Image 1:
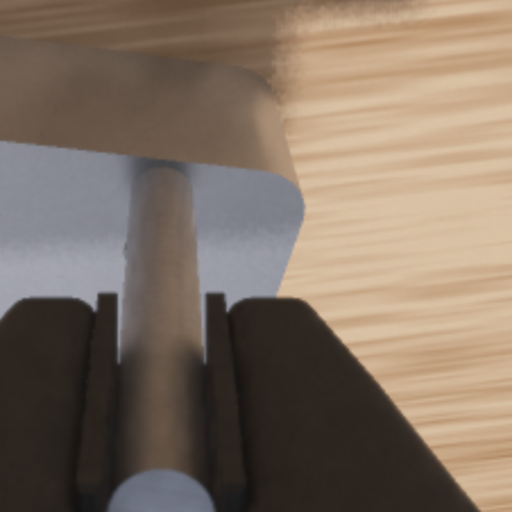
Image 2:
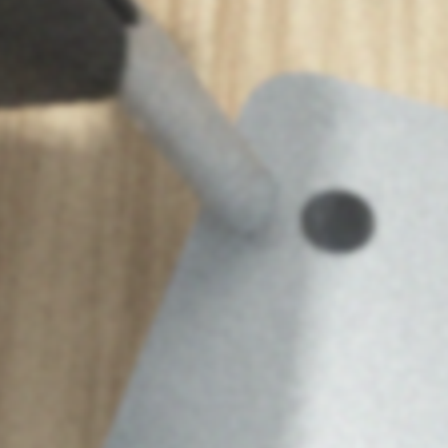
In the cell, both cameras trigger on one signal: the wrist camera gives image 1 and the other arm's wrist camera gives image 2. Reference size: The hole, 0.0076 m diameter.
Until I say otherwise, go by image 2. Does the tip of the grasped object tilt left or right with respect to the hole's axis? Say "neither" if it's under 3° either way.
Right
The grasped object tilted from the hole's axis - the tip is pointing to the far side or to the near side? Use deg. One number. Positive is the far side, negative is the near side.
5
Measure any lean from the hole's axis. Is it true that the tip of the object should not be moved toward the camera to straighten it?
No
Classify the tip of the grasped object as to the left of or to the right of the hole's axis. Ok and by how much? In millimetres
9 mm left
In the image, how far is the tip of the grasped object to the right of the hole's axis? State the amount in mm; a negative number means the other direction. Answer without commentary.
-9
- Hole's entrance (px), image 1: [155, 250]
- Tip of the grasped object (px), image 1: [161, 197]
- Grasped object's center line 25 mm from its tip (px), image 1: [161, 284]
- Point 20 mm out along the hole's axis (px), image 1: [174, 378]
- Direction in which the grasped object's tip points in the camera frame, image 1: [0.00, -0.26, 0.97]
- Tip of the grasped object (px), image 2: [246, 200]
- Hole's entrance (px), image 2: [338, 221]
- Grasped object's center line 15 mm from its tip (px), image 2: [190, 130]
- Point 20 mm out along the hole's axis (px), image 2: [351, 110]
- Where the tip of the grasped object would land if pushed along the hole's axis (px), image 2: [245, 207]
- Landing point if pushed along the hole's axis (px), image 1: [160, 189]
